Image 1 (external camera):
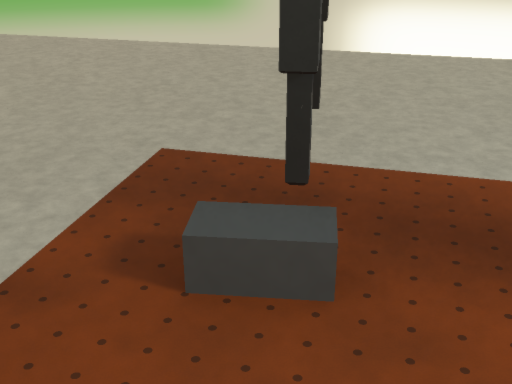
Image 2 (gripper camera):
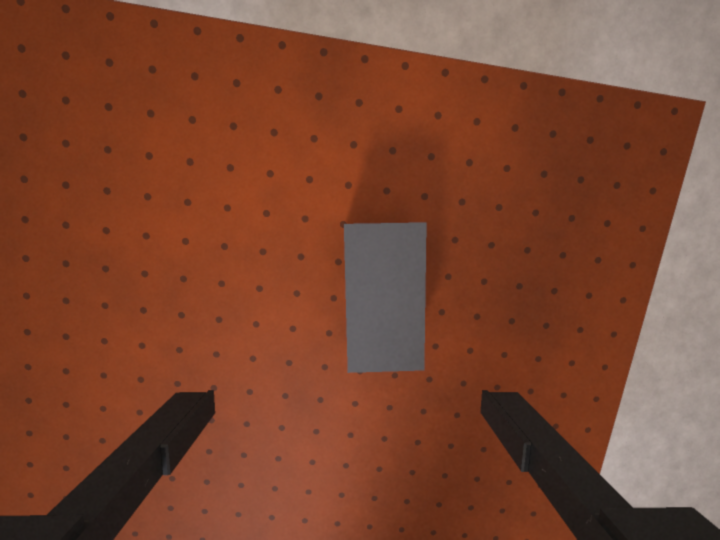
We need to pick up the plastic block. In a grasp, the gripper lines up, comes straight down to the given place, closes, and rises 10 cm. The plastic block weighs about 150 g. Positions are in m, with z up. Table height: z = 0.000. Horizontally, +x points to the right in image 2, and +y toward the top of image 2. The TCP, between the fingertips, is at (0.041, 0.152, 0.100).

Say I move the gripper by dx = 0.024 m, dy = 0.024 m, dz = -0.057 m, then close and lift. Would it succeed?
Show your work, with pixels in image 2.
Open fingertips: (301, 302) and (481, 303)
Their height above the table: 0.044 m
Way in: clear.
Between the pads: nothing. They close 0.004 m short of it.
Answer: No.

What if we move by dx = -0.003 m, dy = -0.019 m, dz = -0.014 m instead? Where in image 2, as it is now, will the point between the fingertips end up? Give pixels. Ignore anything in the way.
(343, 423)

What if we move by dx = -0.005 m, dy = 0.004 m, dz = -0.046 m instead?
(340, 344)

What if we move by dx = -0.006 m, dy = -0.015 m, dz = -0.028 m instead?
(337, 396)

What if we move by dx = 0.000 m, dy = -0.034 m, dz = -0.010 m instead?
(350, 458)
